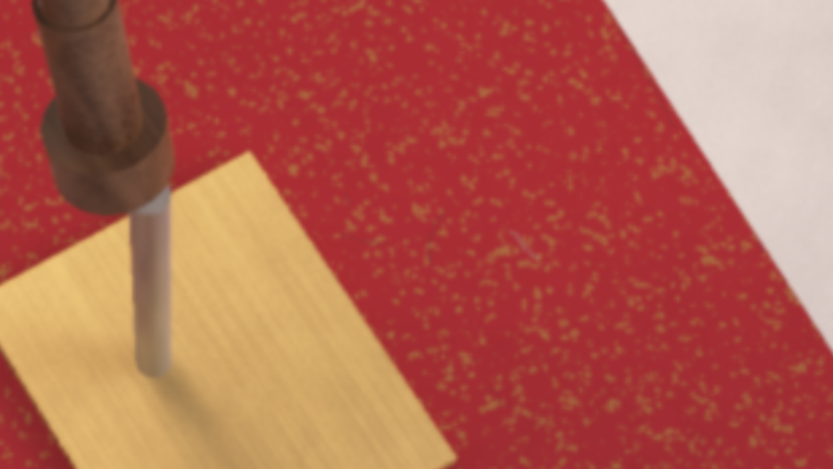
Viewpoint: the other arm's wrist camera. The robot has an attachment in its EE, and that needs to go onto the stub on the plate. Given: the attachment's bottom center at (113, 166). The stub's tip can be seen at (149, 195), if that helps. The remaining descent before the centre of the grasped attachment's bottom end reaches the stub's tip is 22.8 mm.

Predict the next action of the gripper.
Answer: Swing the attachment's top 6° right and 11° towards the camera, pivoting on its bottom. Shift the attachment 4.5 mm right and 7.2 mm away from the camera. Then push it straight on.
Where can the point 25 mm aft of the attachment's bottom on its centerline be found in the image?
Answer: (82, 31)
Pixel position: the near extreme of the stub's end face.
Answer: (150, 214)
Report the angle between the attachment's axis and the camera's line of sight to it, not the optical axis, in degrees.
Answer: 38°
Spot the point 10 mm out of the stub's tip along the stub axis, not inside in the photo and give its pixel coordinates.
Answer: (148, 161)
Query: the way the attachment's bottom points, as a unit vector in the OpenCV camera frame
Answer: [0.10, 0.47, 0.88]
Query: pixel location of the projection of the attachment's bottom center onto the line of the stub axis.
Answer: (147, 113)
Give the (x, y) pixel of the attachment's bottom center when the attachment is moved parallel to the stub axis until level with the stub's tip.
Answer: (118, 244)
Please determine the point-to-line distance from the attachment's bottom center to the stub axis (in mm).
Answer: 8.4 mm
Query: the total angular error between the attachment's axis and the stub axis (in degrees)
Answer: 13°
